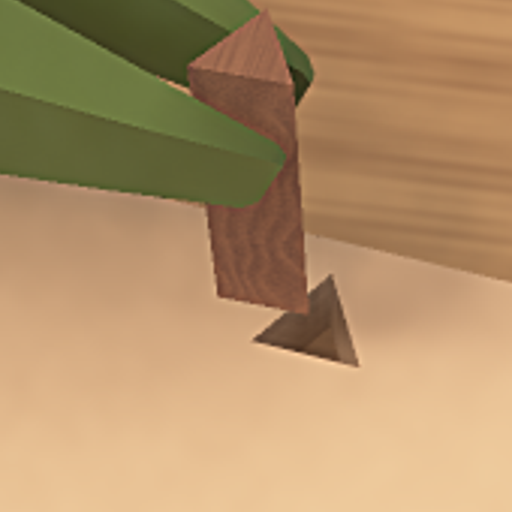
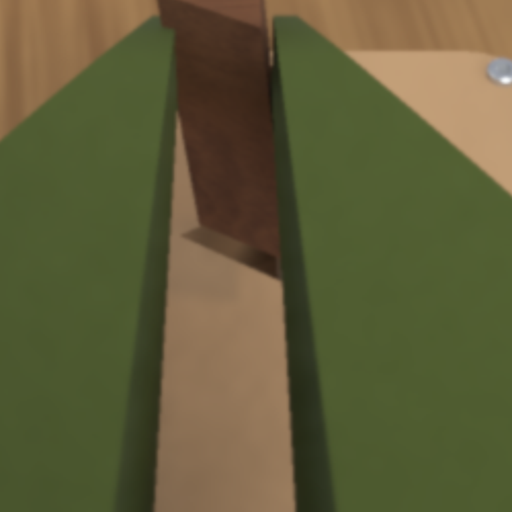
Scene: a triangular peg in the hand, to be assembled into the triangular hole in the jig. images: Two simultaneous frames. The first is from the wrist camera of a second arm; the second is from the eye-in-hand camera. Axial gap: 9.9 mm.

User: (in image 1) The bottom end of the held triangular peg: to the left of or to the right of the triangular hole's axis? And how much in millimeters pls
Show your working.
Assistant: Leading end at [270, 284], triangular hole at [314, 327]
Gap along the axis ≈ 9.9 mm
Pushed straight in, it lands at [271, 323]
Its miss has a component of 42.6 px to the left
Scale that way ≈ 7.22 px/mm
Offset = 42.6 / 7.22 = 5.9 mm
Final answer: left, 5.9 mm
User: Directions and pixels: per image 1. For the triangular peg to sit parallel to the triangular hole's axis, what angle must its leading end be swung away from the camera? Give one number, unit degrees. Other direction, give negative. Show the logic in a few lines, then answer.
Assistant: Leading end at [270, 284]
30 mm back along its center line: [256, 125]
If it were straight, that would be at [268, 148]
The difference has a component of 23.6 px further from the camera
At about 6.91 px/mm, that's 23.6 / 6.91 = 3.4 mm
Its back end leans asin(3.4 / 30) = 7° that way, so its leading end points nearer to the camera
Final answer: 7
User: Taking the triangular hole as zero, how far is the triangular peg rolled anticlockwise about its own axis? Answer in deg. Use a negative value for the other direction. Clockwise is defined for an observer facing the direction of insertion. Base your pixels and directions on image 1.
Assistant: 0
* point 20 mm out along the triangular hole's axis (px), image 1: [315, 246]
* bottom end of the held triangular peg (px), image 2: [256, 220]
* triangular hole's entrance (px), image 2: [246, 235]
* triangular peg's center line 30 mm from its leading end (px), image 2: [235, 61]
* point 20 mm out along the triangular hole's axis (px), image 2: [248, 131]
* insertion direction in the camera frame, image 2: [-0.02, 0.75, 0.66]
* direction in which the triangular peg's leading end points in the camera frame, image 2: [0.08, 0.70, 0.71]
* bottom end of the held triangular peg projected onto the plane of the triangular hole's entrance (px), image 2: [255, 270]
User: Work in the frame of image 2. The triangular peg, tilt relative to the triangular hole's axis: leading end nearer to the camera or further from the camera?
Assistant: further
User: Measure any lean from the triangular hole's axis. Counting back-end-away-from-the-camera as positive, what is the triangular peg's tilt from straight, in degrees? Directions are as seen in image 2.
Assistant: -5 degrees
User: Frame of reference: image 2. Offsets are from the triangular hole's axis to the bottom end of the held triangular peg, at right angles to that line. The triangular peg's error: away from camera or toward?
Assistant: Toward the camera.
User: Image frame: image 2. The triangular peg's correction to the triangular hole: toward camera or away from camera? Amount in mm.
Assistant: Away from camera, 5.8 mm.
